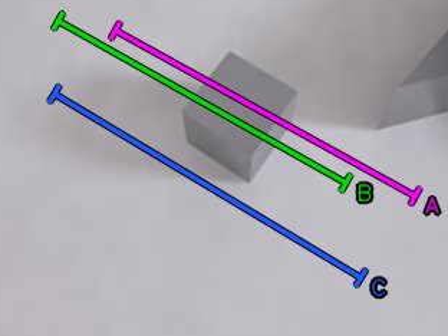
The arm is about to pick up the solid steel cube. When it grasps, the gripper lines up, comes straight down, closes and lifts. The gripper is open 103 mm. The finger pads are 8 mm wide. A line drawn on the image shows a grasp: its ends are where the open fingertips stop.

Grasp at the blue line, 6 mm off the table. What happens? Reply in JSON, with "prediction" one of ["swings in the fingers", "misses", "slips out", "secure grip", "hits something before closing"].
{"prediction": "misses"}
